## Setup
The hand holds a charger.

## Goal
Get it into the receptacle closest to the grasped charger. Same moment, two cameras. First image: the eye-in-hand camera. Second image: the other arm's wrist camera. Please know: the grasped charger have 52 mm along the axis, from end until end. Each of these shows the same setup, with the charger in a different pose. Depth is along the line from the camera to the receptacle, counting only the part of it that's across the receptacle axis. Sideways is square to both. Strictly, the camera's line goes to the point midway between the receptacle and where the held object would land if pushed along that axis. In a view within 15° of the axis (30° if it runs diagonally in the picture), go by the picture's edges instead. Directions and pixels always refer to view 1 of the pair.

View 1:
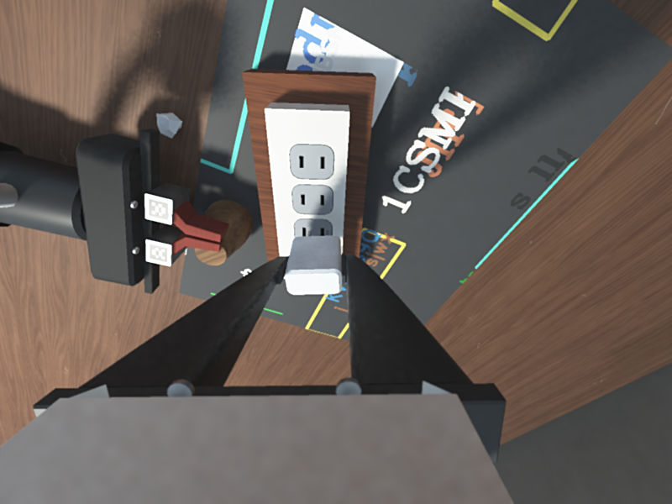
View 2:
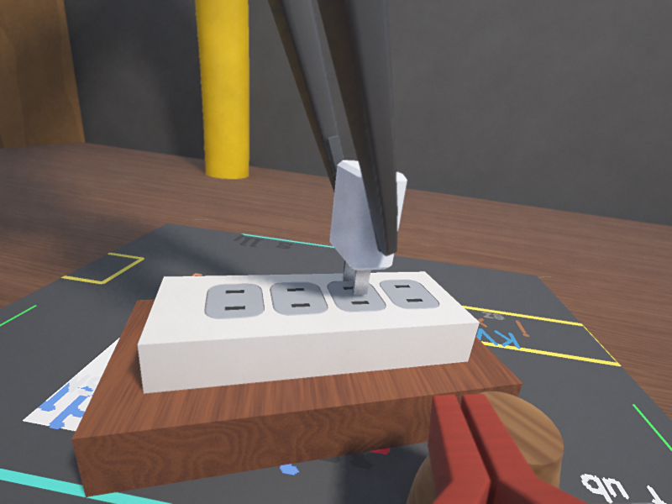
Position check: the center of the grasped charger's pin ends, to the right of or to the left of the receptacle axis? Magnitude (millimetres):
Right, 3.9 mm
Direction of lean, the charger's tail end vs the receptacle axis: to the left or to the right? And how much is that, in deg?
0.0°
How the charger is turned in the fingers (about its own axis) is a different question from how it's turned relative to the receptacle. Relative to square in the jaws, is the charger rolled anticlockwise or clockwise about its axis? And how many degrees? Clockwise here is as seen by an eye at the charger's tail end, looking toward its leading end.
Anticlockwise, 0.5°
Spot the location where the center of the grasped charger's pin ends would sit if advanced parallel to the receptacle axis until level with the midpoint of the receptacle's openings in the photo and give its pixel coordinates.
[318, 232]
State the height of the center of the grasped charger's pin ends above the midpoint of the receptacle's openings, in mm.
1.6 mm

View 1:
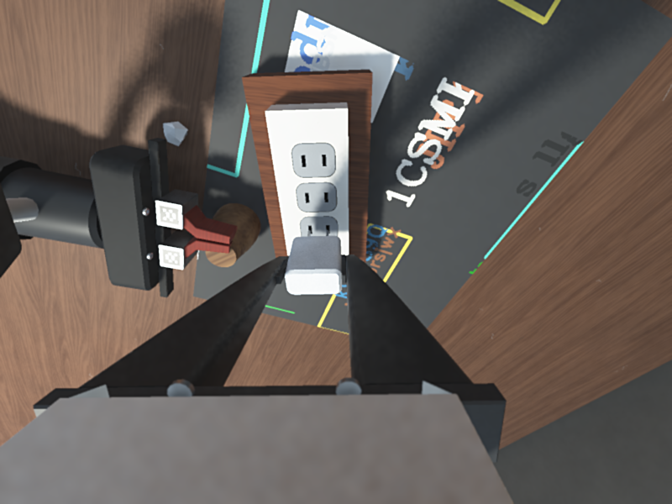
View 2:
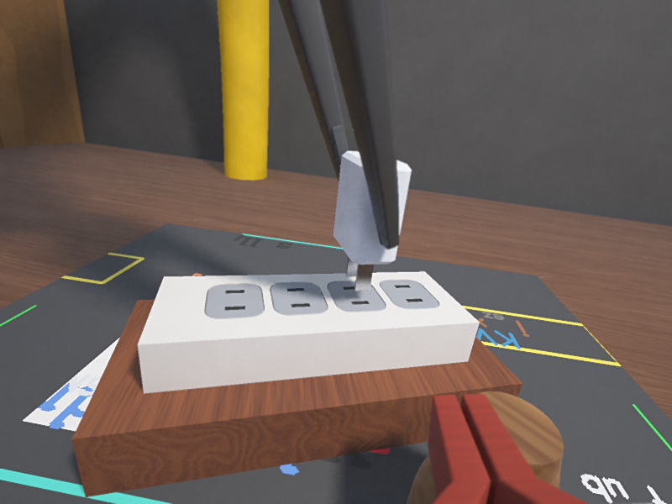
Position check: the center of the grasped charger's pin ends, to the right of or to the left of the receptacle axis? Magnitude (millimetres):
0.0 mm
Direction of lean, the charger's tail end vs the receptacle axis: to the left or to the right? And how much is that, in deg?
0.0°
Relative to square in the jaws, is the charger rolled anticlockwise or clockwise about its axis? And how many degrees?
0.0°
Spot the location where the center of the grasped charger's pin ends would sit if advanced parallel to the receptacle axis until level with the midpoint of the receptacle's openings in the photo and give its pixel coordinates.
[319, 229]
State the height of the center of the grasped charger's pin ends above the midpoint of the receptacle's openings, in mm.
5.8 mm

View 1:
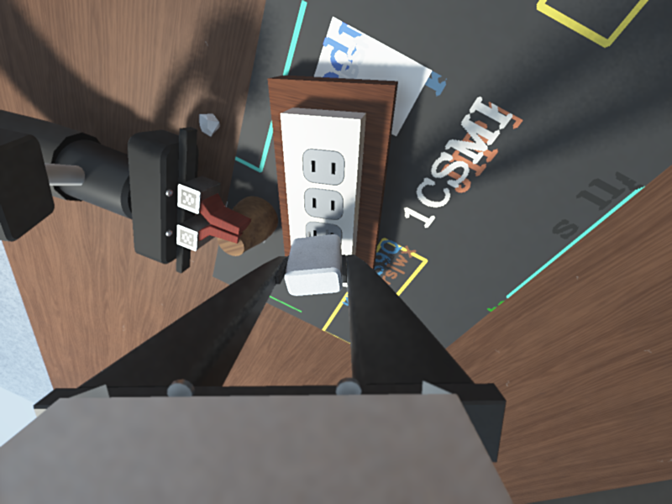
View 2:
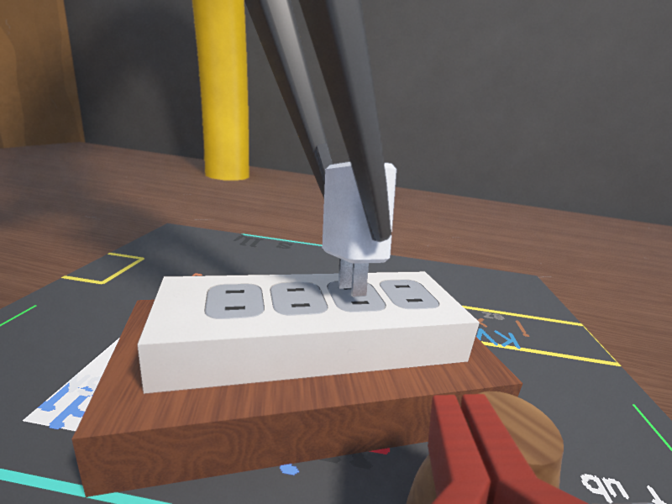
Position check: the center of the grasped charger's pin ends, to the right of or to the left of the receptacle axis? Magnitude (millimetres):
Left, 3.6 mm
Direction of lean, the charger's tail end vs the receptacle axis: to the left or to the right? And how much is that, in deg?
Right, 12.5°
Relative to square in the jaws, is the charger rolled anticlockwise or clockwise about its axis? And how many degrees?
Anticlockwise, 5.2°
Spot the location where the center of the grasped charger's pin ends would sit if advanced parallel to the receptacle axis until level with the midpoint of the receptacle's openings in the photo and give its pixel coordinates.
[319, 231]
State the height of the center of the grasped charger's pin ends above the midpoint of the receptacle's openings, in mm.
2.9 mm

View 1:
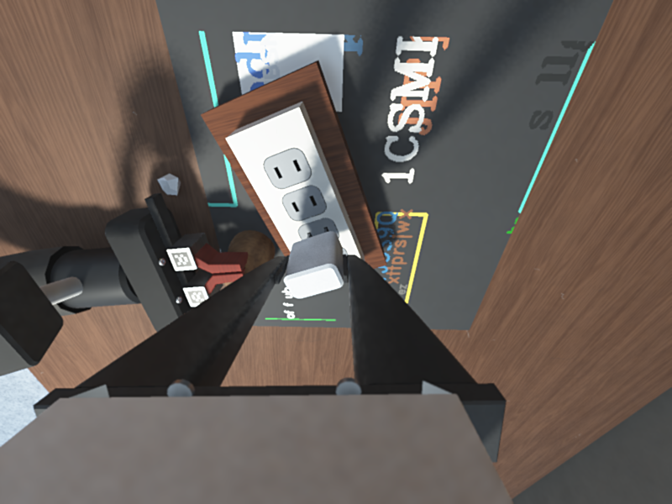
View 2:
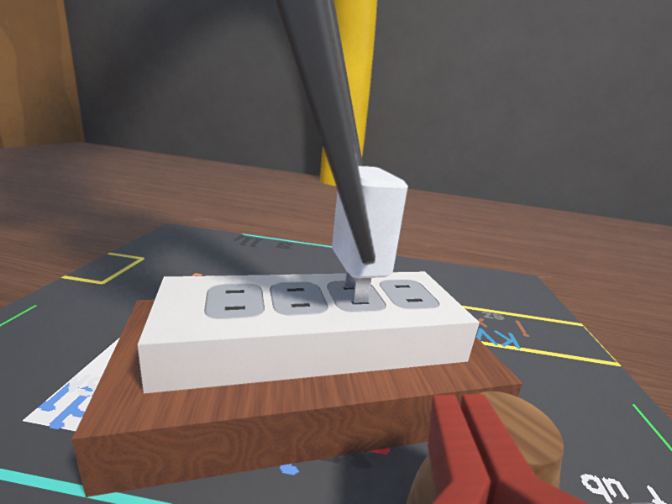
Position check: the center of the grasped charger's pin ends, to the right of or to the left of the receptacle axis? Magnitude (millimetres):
0.0 mm
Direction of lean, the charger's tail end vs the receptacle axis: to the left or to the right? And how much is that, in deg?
Left, 0.2°
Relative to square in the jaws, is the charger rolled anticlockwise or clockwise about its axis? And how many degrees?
Anticlockwise, 18.9°
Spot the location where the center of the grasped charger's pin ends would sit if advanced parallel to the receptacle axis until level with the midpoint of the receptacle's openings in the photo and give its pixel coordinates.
[318, 234]
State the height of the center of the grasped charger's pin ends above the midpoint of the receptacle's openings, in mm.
0.2 mm
